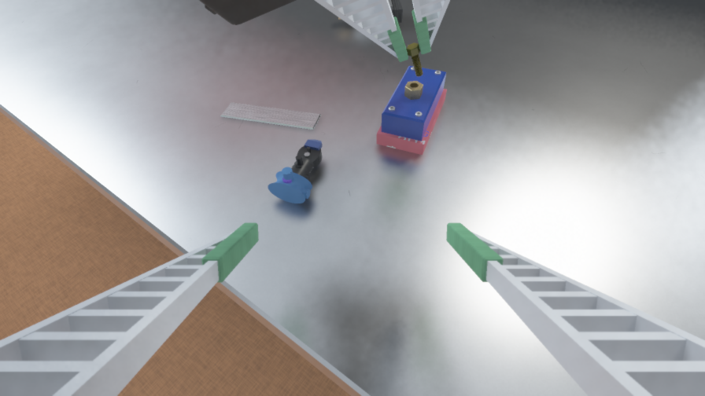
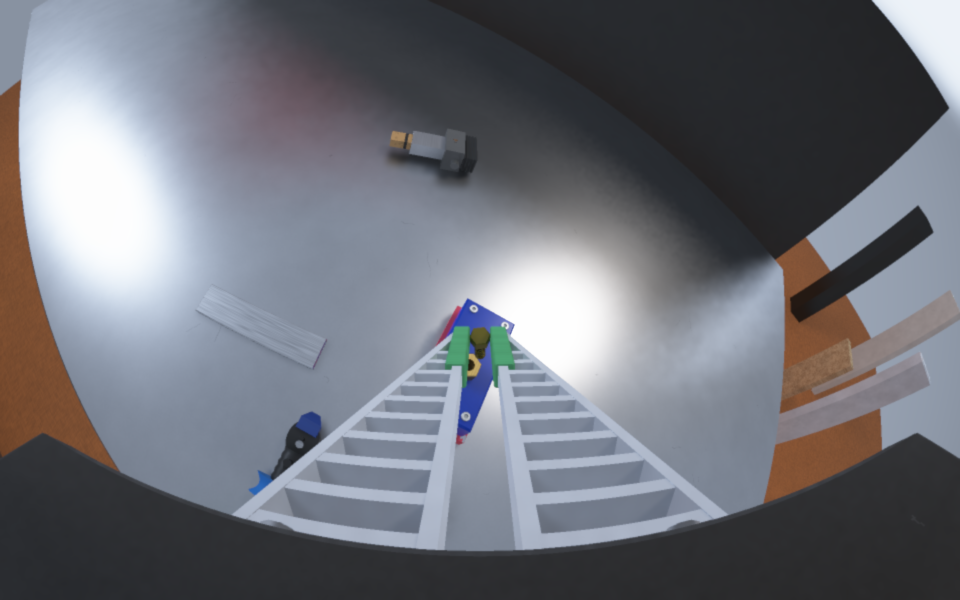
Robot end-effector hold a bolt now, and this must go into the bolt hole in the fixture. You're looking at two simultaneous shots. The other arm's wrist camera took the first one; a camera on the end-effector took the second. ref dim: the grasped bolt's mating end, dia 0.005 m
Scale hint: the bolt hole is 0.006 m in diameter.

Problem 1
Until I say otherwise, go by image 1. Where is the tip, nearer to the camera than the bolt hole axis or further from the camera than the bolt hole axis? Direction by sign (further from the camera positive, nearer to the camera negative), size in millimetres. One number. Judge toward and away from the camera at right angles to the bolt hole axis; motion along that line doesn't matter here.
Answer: 3.9
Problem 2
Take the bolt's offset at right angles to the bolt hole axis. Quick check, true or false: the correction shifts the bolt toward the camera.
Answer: True
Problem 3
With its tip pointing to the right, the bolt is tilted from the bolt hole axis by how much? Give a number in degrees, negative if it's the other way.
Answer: 18
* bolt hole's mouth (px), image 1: [414, 85]
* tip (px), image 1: [419, 74]
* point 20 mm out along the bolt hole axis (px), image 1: [417, 58]
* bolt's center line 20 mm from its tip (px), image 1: [412, 48]
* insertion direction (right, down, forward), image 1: [0.04, 0.63, 0.77]
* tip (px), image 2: [480, 354]
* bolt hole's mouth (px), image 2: [468, 364]
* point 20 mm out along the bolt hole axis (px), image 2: [482, 350]
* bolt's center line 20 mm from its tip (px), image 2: [480, 337]
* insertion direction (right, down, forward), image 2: [-0.31, 0.45, 0.83]
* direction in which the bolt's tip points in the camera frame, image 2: [0.00, 0.49, 0.87]
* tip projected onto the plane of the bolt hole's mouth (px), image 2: [476, 358]
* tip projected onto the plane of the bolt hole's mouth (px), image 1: [418, 82]
